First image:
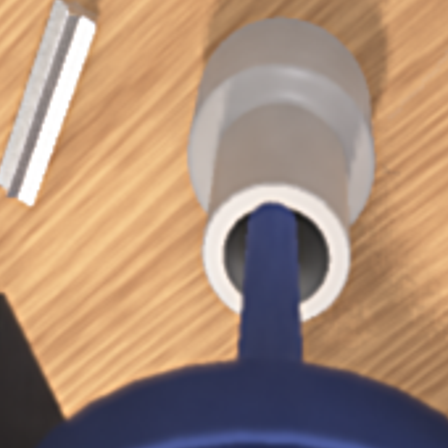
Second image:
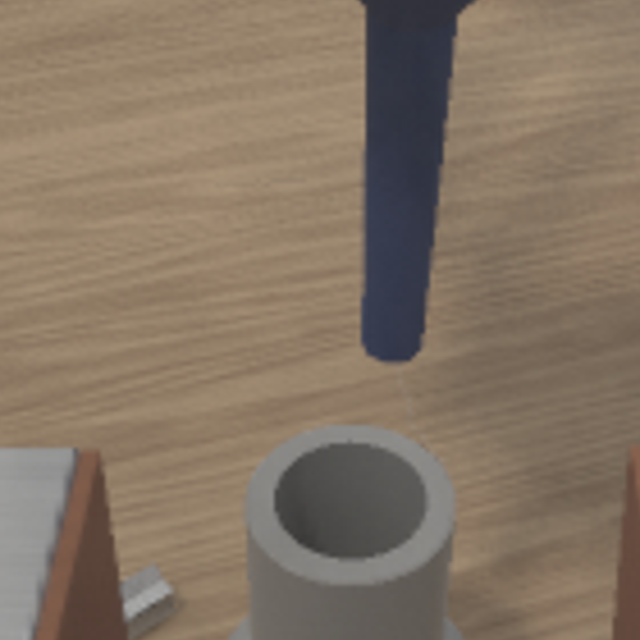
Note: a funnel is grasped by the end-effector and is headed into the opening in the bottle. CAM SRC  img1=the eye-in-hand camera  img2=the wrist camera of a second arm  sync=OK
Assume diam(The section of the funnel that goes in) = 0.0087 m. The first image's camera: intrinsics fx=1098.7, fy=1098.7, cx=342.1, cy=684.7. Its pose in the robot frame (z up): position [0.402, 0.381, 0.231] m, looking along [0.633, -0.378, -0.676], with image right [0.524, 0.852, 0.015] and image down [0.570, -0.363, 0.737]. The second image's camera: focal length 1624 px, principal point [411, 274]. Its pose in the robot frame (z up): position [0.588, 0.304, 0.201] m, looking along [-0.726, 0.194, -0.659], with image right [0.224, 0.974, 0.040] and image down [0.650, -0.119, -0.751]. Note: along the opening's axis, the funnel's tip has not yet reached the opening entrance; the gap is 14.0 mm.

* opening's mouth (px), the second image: [350, 498]
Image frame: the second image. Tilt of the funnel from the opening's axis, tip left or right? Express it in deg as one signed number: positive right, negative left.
-1
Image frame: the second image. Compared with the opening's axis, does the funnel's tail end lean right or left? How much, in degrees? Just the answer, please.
right, 1 degree
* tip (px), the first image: [272, 224]
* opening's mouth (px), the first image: [276, 258]
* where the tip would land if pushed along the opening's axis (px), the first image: [274, 183]
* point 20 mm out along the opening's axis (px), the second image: [353, 373]
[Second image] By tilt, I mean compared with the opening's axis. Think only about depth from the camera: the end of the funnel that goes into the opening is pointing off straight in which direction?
Away from the camera
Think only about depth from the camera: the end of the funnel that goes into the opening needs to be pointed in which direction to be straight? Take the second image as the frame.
Toward the camera
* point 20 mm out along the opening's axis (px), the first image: [272, 322]
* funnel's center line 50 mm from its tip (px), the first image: [268, 431]
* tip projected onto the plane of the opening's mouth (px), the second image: [388, 426]
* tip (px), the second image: [392, 341]
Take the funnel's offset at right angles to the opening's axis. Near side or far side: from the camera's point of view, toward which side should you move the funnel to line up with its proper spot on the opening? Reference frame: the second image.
Near side
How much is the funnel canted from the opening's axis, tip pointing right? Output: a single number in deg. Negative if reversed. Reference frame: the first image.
-1
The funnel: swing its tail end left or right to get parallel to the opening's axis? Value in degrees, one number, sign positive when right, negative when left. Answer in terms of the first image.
-1
